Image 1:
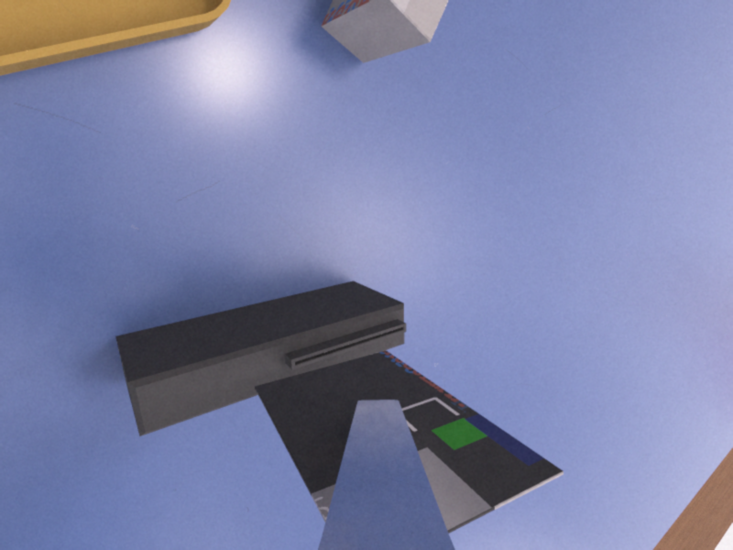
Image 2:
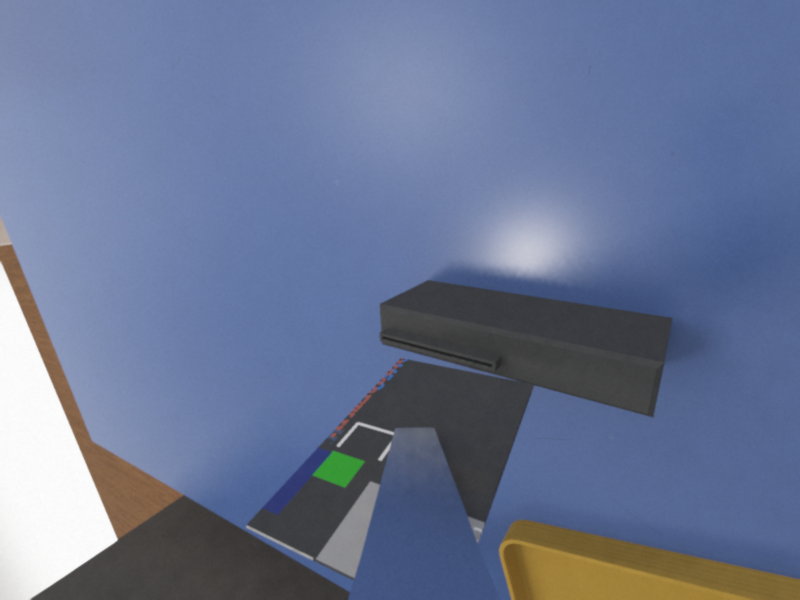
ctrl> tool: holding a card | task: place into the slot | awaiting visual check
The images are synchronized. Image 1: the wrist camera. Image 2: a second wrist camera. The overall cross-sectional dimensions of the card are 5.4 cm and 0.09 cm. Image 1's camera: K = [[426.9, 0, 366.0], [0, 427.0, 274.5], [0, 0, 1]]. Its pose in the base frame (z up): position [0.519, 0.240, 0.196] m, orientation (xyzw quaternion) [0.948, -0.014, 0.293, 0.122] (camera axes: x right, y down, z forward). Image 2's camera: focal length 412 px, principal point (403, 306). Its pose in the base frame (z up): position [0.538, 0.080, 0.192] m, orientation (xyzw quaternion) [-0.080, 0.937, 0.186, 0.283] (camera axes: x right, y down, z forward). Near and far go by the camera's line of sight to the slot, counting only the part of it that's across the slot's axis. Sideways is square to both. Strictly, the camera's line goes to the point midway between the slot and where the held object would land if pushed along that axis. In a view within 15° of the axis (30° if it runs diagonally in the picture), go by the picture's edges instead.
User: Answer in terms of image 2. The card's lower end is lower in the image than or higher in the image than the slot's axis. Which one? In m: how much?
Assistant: Lower, 0.0141 m
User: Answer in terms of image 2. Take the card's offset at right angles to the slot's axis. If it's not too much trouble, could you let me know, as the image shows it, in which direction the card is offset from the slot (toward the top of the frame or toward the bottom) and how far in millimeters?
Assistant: Toward the bottom of the frame, 14.1 mm
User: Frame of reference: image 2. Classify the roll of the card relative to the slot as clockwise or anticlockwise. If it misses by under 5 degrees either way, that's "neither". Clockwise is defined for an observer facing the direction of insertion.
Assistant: neither
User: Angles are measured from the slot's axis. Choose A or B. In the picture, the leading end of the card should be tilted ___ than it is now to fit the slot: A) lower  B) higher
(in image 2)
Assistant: A
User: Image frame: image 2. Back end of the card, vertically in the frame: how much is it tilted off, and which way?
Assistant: 8°, down
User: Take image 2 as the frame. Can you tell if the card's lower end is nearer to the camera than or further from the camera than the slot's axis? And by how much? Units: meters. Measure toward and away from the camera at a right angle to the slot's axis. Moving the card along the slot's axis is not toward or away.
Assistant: Nearer, 0.0132 m
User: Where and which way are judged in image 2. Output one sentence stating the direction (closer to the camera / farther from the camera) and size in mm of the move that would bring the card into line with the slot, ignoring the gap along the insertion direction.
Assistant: Move it 13.2 mm farther from the camera.
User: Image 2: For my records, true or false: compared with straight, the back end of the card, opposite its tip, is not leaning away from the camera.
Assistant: True
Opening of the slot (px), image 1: (353, 344)
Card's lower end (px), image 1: (324, 368)
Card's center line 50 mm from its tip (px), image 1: (388, 433)
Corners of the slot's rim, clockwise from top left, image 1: (297, 361), (401, 327), (401, 330), (297, 364)
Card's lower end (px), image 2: (462, 370)
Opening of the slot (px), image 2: (432, 350)
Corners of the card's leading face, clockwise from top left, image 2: (404, 358), (530, 383), (530, 385), (404, 360)
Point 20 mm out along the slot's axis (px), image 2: (406, 370)
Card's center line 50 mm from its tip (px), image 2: (405, 458)
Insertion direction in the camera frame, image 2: [0.56, -0.30, 0.77]
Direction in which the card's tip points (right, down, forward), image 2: [0.45, -0.39, 0.80]
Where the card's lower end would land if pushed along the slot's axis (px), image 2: (473, 360)
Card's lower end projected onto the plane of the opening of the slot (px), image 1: (313, 358)
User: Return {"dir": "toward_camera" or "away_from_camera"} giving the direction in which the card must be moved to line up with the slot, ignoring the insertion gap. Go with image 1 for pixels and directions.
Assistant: {"dir": "away_from_camera"}
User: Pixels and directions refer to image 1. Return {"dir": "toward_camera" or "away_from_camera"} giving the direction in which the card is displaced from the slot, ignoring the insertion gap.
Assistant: {"dir": "toward_camera"}
